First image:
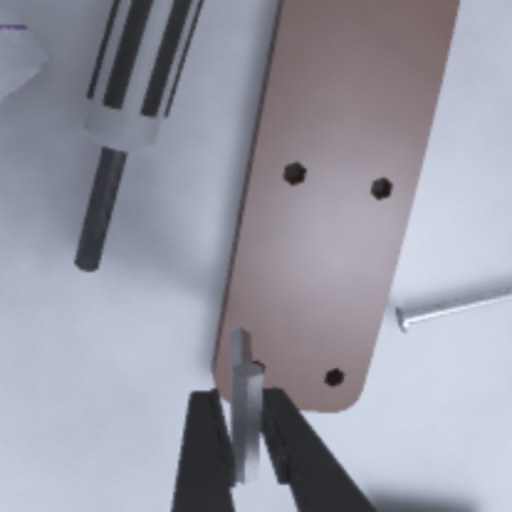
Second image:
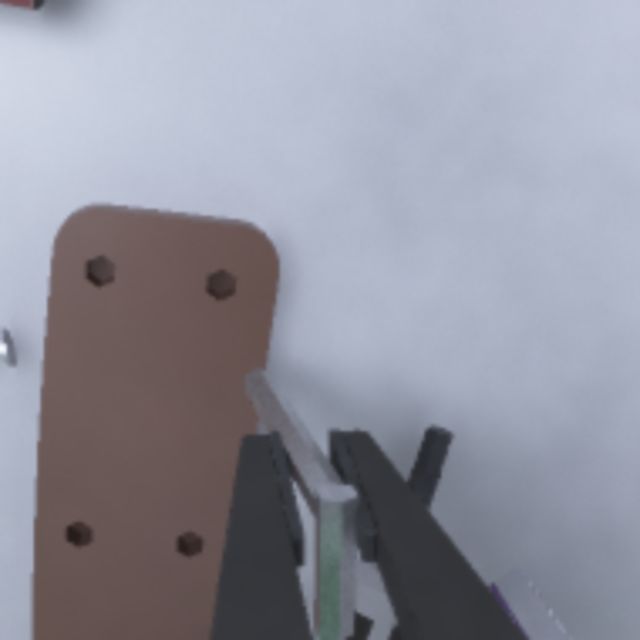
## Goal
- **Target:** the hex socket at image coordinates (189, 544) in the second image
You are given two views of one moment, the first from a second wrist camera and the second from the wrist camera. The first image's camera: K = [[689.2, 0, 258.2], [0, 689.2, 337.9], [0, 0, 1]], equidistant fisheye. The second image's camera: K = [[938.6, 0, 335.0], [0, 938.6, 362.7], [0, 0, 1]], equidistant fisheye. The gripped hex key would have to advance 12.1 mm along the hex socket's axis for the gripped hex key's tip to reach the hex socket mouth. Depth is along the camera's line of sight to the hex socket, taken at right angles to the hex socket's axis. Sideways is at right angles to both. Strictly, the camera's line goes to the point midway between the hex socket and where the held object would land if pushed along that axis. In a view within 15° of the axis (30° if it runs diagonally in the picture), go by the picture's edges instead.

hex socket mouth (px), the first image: [294, 173]
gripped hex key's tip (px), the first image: [240, 337]
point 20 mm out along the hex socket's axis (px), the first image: [311, 192]
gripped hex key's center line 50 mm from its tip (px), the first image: [244, 443]
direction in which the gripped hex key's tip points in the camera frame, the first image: [-0.04, -0.42, 0.91]
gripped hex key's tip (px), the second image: [258, 381]
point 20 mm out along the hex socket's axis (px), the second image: [192, 591]
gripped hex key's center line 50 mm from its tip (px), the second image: [324, 492]
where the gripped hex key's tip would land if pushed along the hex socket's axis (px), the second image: [252, 363]
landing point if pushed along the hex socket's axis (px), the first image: [235, 318]
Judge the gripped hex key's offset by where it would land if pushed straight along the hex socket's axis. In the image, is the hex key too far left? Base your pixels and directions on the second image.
No
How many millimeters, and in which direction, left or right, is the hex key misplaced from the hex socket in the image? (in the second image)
18.3 mm, right
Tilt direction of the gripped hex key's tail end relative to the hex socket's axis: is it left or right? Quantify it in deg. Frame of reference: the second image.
right, 6°
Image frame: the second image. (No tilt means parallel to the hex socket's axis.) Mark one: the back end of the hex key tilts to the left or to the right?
right
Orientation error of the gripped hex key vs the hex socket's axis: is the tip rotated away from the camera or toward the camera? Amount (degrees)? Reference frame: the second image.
toward, 2°
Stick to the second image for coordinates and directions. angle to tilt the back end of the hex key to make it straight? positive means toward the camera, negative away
+2°
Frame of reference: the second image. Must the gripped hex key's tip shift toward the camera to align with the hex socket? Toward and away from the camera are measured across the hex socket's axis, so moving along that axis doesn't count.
no
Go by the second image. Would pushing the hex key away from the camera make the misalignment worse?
No
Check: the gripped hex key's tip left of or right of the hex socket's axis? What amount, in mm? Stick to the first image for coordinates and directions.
left, 30.9 mm
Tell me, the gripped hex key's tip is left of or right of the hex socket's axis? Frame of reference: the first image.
left
